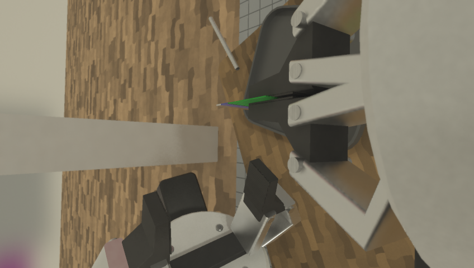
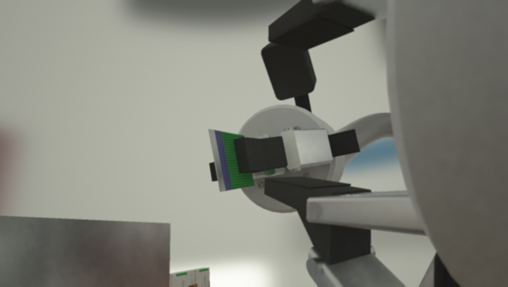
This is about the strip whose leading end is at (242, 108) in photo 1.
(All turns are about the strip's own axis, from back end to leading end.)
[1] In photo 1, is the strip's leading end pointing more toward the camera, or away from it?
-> away
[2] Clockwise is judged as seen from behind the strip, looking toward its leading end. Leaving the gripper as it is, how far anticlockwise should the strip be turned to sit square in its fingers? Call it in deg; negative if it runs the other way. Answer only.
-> 2
